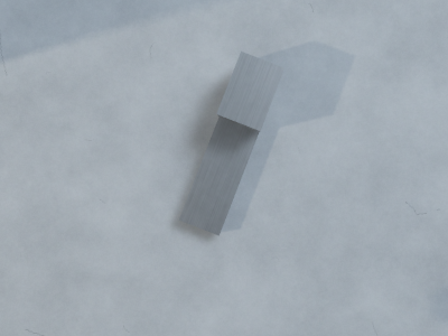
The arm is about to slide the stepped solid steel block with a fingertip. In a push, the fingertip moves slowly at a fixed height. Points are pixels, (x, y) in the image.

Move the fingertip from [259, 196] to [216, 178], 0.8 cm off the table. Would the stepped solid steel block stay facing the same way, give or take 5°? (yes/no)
no
